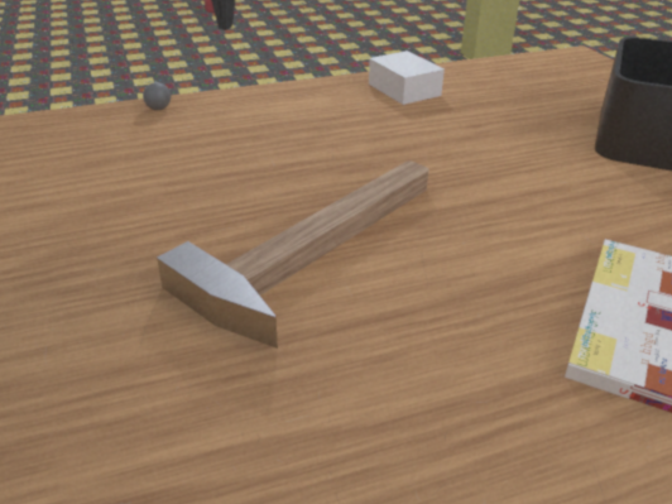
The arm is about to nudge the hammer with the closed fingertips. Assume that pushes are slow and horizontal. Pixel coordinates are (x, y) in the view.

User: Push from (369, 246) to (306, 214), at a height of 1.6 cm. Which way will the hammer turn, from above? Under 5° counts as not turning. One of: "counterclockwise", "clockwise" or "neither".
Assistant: counterclockwise
